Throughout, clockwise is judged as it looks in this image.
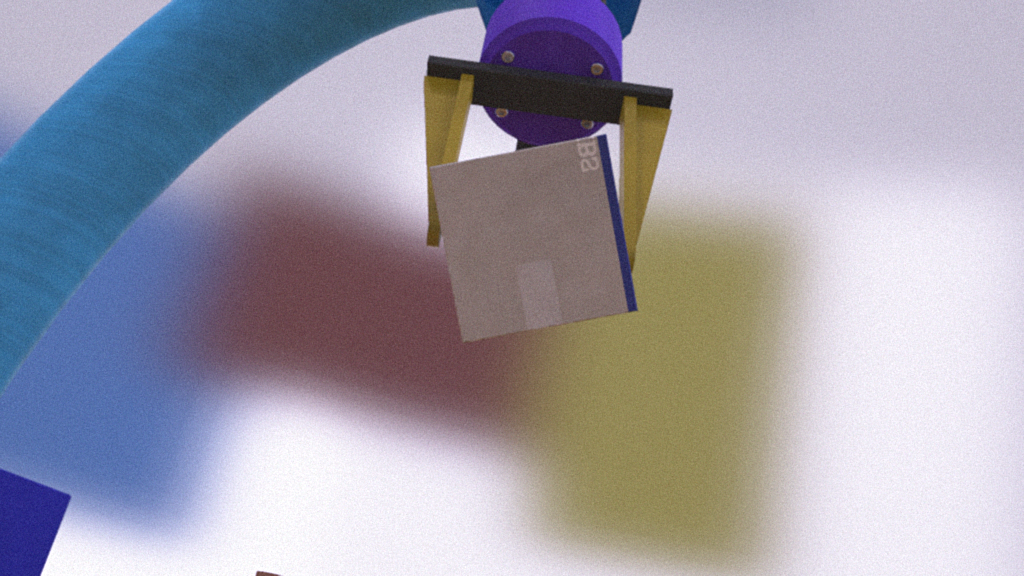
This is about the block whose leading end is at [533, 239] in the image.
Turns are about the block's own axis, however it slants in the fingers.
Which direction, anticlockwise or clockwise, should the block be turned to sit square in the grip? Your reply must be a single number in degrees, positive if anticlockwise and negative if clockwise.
-18

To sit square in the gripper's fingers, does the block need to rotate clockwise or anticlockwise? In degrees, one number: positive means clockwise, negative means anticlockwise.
18
